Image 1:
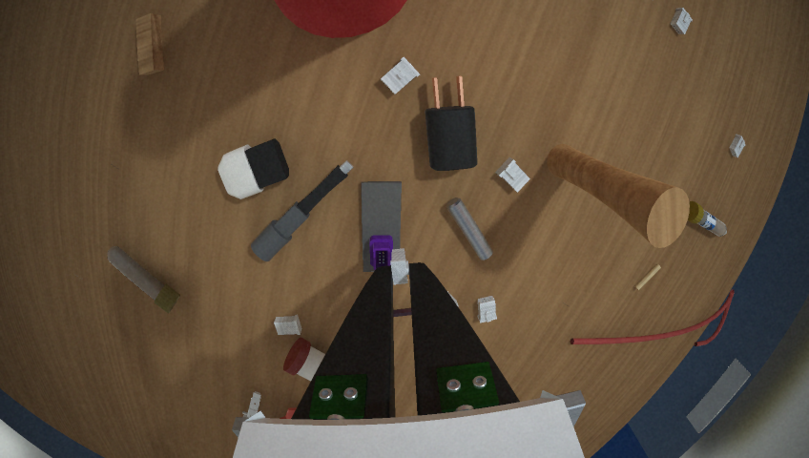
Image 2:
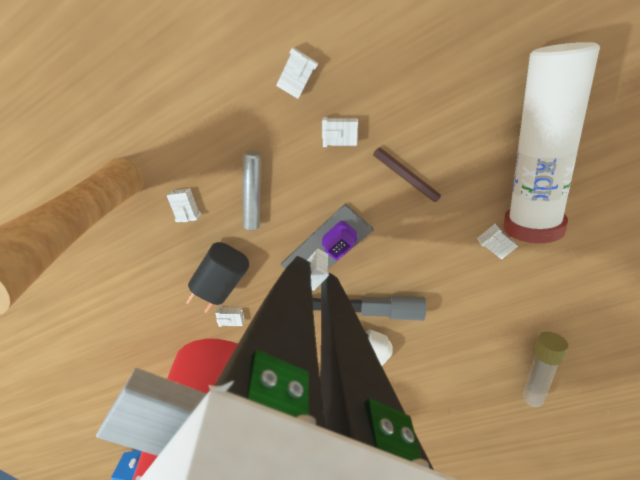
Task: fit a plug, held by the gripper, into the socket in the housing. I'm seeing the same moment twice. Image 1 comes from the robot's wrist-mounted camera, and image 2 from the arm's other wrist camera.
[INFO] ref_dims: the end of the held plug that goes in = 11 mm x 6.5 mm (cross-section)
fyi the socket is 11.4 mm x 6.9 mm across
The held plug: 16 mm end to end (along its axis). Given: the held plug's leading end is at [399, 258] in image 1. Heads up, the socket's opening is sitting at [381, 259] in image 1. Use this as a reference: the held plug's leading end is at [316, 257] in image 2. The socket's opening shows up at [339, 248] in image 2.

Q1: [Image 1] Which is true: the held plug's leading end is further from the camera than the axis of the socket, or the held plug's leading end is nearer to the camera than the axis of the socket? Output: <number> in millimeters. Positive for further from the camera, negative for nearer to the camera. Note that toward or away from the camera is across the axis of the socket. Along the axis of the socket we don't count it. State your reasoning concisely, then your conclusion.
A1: Image 1: leading end at [399, 258], socket at [381, 259]
Image 2: leading end at [316, 257], socket at [339, 248]
Let g be the gap along the axis, d the offset away from image 1's camera, and s the offset to the right in image 1
s ≈ 9.6 mm
In image 1 it looks -0.2 mm out along the axis: 0.48 g + 0.88 d - 0.05 s = -0.2
In image 2 it looks 5.2 mm out along the axis: 0.55 g - 0.67 d - 0.5 s = 5.2
Solving: g = 11.2 mm, d = -5.8 mm
Answer: -5.8
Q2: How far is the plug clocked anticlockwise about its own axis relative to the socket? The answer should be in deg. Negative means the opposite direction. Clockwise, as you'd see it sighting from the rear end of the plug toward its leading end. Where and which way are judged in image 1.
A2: 8
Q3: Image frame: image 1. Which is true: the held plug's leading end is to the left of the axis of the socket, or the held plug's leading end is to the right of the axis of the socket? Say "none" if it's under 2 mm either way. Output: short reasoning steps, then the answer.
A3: Leading end at [399, 258], socket at [381, 259]
Gap along the axis ≈ 11.0 mm
Pushed straight in, it lands at [398, 248]
Its miss has a component of 17.2 px to the right
Scale that way ≈ 1.79 px/mm
Offset = 17.2 / 1.79 = 9.6 mm
Answer: right
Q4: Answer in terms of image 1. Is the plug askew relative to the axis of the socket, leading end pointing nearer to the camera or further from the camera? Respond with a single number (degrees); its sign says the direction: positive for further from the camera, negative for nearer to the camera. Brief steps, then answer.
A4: If it were straight, the plug would be seen about 28° from end-on
It's seen about 26° from end-on
Its rear end leans 28 - 26 = 2° nearer to the camera, so its leading end points further from the camera
Answer: 2
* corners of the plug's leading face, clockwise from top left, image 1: [391, 249], [404, 248], [406, 266], [394, 268]
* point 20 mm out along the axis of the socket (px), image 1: [382, 278]
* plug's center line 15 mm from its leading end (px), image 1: [399, 271]
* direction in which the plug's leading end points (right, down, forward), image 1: [-0.01, -0.38, 0.92]
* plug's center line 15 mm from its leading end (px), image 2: [315, 277]
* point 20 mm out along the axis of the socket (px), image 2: [338, 271]
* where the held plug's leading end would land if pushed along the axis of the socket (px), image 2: [318, 246]
